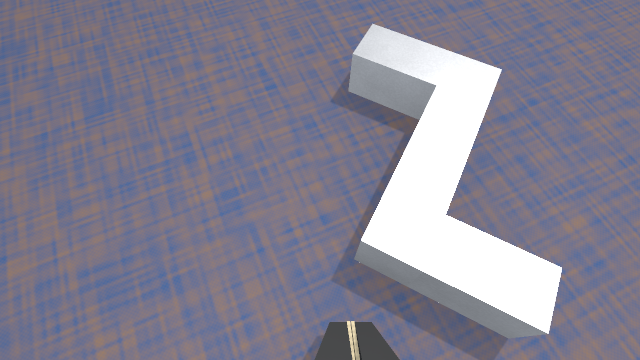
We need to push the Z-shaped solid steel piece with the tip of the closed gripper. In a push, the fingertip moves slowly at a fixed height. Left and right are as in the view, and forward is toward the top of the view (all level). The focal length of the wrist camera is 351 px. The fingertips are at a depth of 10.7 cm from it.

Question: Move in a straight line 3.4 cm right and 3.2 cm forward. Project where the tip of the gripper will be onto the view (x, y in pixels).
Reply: [445, 227]

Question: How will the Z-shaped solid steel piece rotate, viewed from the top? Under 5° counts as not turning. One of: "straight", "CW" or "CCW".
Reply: CCW

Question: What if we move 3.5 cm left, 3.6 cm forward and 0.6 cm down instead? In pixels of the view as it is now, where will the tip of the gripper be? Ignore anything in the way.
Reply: [248, 223]

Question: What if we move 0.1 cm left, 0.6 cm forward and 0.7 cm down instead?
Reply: [345, 312]
